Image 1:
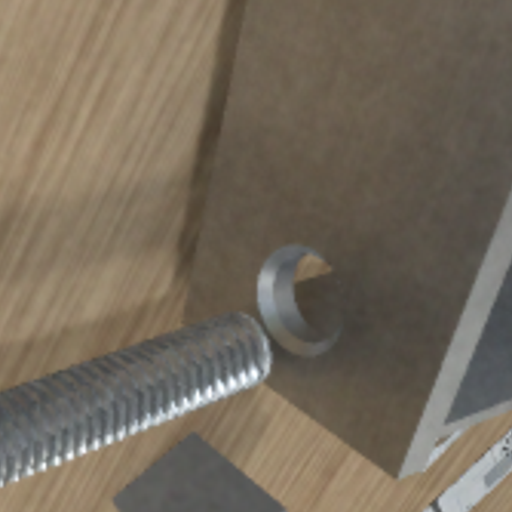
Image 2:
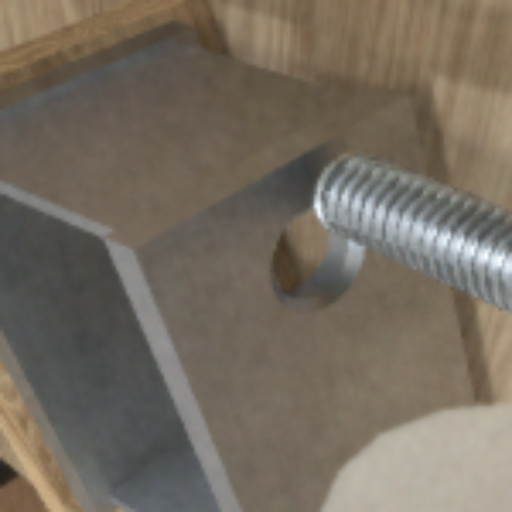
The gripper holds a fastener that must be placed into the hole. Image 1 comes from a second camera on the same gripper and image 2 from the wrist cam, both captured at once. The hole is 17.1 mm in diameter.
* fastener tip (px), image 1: (241, 348)
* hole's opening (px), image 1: (299, 301)
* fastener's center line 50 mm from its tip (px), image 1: (36, 425)
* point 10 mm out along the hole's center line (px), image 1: (258, 313)
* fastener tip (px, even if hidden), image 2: (349, 191)
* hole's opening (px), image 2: (319, 258)
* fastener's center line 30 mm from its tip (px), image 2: (471, 244)
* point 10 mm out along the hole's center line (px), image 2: (359, 274)
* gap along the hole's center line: 5 mm
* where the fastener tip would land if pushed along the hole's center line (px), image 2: (328, 184)
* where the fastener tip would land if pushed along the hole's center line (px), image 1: (261, 342)

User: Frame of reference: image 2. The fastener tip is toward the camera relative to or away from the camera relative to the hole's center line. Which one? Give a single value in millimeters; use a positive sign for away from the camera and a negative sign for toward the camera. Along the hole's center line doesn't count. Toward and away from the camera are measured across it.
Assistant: -5

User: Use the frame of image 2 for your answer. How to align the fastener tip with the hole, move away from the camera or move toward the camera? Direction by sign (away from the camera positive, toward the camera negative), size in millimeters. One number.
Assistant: 5

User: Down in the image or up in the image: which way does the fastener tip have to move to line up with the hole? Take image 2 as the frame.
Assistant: down

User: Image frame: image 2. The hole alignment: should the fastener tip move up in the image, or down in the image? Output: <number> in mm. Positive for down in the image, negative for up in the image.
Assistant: 13

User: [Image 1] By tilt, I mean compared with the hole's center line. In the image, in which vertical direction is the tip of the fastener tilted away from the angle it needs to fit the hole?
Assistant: Up

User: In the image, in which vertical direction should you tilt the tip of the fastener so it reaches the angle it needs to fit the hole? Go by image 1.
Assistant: Down
